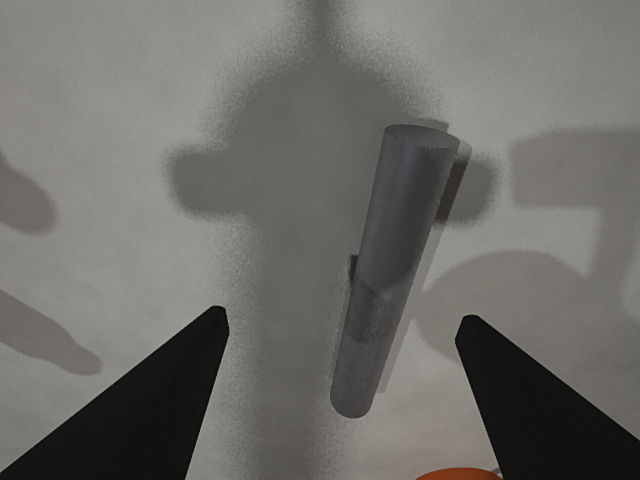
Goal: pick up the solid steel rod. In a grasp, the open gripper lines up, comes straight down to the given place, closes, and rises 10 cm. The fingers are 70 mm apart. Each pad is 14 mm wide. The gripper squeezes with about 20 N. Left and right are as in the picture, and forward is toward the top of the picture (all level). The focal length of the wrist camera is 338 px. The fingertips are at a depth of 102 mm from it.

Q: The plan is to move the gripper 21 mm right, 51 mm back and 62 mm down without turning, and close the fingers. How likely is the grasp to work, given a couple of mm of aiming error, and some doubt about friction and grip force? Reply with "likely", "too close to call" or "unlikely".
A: likely

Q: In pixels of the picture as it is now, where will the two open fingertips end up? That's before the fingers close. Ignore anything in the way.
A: (310, 300) and (440, 304)

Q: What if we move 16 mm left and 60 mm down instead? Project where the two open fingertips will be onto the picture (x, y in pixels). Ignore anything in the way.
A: (227, 219) and (381, 224)

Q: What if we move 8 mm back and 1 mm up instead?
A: (230, 340) and (454, 348)
